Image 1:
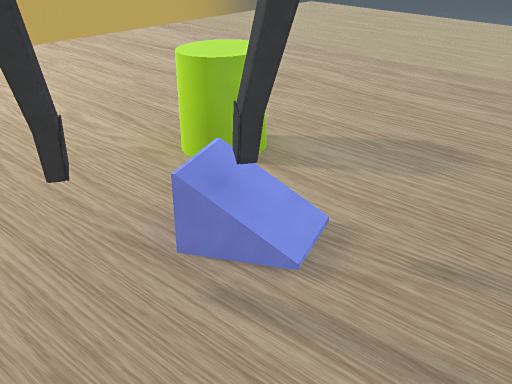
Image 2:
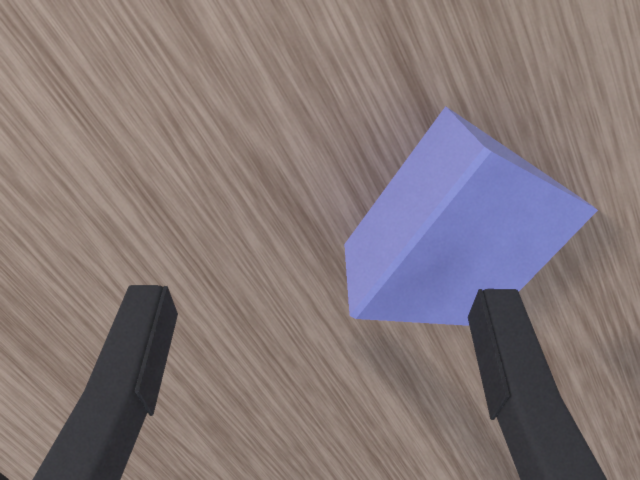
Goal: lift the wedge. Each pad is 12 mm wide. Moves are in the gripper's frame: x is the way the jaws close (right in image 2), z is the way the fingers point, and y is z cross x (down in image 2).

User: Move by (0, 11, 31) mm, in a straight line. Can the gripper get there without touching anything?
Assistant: No

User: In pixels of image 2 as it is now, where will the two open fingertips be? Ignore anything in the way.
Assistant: (202, 239) and (444, 242)

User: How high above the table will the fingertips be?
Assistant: 10 mm

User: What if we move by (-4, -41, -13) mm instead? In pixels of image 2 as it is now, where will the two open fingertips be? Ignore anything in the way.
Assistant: (83, 225) and (517, 229)

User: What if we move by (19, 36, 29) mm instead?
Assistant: (269, 293) and (489, 295)

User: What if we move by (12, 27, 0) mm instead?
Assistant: (234, 354) and (493, 356)

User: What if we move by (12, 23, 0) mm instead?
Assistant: (230, 349) and (494, 352)

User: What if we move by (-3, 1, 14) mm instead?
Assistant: (174, 259) and (451, 262)

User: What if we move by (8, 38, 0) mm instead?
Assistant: (225, 370) and (470, 373)
